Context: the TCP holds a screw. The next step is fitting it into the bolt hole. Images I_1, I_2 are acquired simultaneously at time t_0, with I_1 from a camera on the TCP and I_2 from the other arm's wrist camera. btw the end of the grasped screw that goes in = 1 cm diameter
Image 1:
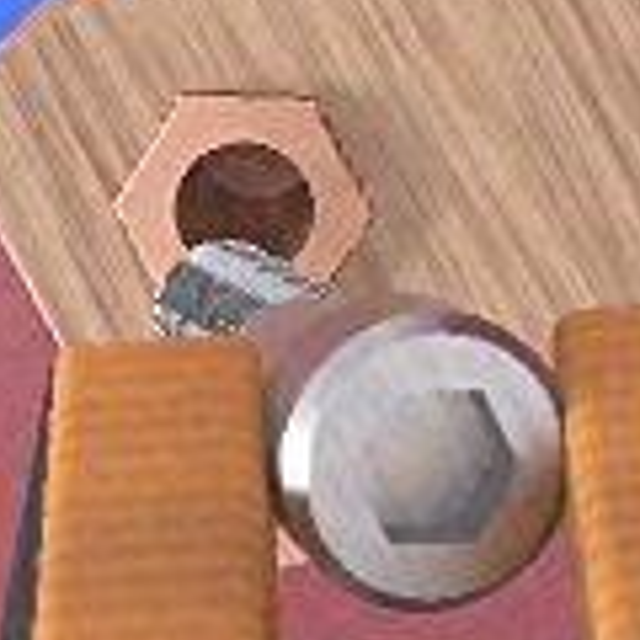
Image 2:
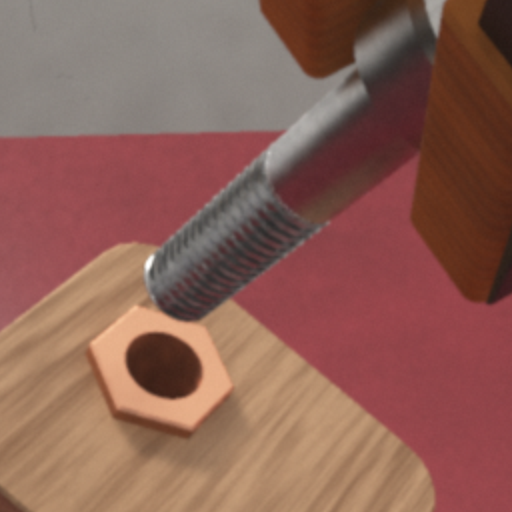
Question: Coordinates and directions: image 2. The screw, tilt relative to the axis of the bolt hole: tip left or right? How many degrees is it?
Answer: Left, 14°
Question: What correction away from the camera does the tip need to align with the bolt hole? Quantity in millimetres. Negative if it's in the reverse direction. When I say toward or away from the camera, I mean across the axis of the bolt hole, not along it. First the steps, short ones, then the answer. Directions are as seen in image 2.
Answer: Image 2: tip at [178, 286], bolt hole at [164, 365]
Image 1: tip at [220, 306], bolt hole at [244, 211]
Let g be the gap along the axis, d the offset away from image 2's camera, and s the offset to the right in image 2
s ≈ -3.1 mm
In image 2 it looks 9.1 mm out along the axis: 0.64 g + 0.77 d + 0.01 s = 9.1
In image 1 it looks 7.0 mm out along the axis: 0.21 g - 0.58 d - 0.78 s = 7.0
Solving: g = 16.6 mm, d = -1.9 mm
Answer: 1.9
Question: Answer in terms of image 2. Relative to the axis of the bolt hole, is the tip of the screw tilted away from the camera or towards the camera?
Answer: Away
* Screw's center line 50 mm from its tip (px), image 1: [420, 454]
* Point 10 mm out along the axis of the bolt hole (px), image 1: [239, 239]
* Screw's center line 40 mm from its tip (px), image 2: [388, 111]
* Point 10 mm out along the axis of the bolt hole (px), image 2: [188, 321]
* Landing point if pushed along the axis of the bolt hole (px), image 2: [139, 363]
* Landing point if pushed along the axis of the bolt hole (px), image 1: [231, 254]
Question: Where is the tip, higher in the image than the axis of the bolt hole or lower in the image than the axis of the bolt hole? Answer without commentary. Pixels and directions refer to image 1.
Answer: Lower
